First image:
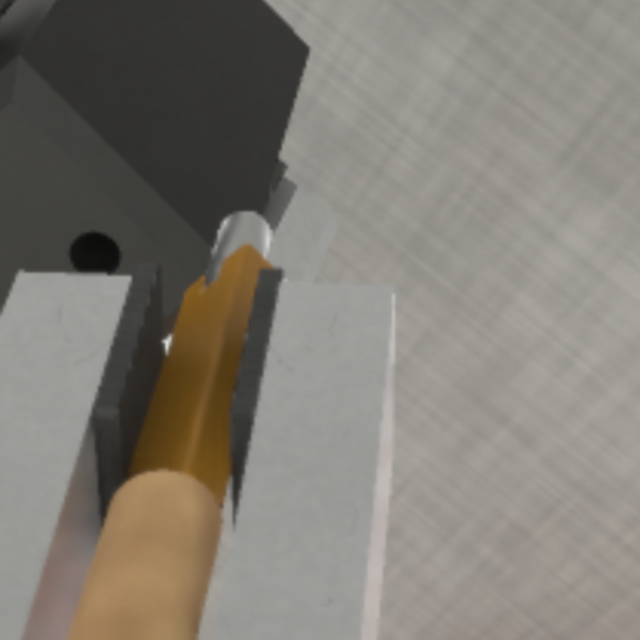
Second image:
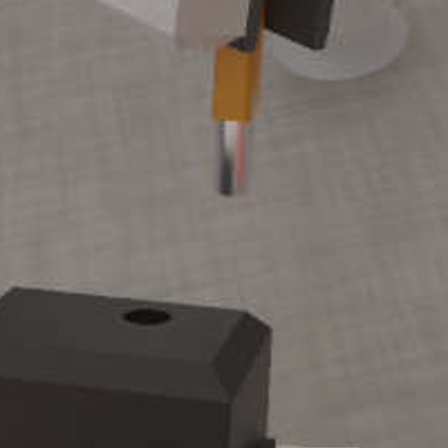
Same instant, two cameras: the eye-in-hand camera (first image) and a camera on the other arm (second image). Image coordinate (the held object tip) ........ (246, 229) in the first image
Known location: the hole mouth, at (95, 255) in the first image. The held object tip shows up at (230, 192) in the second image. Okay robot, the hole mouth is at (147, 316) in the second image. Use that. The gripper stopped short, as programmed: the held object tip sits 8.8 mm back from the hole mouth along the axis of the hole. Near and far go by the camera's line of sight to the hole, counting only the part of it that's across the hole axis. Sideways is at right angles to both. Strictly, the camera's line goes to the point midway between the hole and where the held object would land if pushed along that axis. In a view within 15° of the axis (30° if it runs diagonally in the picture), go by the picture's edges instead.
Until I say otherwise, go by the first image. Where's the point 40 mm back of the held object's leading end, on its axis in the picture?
(154, 561)
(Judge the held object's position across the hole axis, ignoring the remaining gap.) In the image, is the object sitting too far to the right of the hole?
Yes
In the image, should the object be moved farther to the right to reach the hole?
No
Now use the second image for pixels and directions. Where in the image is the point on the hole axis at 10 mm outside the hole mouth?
(151, 214)
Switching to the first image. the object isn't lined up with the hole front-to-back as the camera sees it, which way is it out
forward, toward the camera
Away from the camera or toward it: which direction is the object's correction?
Away from the camera.
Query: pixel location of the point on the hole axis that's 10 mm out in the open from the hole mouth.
(66, 316)
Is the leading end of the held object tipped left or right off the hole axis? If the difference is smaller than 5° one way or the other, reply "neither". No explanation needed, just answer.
neither
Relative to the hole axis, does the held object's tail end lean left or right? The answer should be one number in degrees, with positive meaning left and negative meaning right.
-0.8
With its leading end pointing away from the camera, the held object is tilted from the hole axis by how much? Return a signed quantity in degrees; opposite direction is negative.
-0.2
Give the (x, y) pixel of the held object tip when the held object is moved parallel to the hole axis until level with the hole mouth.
(262, 179)
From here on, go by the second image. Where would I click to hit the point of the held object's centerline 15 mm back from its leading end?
(239, 51)
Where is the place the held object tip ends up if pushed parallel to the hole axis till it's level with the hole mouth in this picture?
(227, 273)
